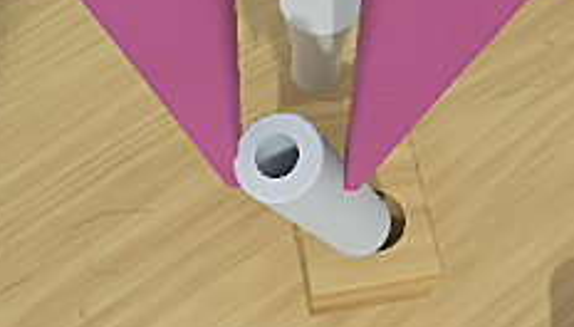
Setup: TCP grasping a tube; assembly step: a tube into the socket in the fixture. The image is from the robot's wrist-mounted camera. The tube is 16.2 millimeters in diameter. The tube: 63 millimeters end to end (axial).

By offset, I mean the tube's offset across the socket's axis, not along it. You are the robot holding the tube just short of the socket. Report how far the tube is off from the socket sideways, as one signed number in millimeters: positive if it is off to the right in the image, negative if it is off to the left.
-3 mm
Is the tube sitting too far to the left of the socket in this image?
Yes
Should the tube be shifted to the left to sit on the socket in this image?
No
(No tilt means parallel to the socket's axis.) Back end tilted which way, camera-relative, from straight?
Toward the camera.
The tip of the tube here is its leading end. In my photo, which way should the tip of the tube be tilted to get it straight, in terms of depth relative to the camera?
Toward the camera
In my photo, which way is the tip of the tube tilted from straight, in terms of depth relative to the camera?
Away from the camera
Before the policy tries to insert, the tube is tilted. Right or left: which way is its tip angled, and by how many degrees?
Right, 15 degrees
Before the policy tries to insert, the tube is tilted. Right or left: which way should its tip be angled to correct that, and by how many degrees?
Left, 15 degrees
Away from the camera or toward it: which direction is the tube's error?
Toward the camera.
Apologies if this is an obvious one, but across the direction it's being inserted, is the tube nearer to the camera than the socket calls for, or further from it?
nearer
